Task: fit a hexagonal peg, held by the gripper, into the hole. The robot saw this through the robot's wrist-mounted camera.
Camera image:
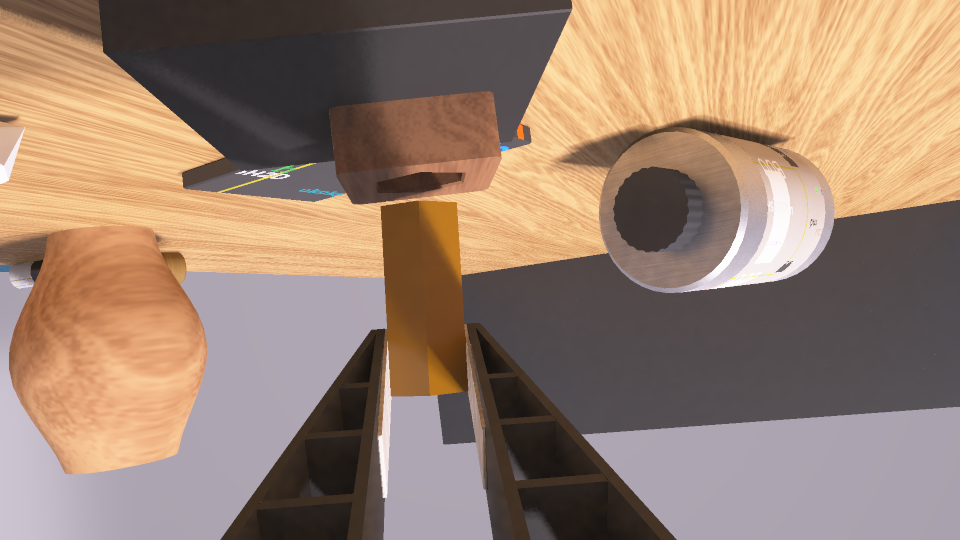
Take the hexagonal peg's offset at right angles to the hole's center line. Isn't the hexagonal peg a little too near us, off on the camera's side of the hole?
No

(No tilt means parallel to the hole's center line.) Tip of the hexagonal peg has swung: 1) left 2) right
2

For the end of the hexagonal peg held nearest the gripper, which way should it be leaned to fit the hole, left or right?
right

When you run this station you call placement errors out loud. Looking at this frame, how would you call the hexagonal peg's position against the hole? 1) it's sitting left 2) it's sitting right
1

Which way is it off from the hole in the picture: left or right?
Left

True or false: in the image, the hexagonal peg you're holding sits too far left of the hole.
True
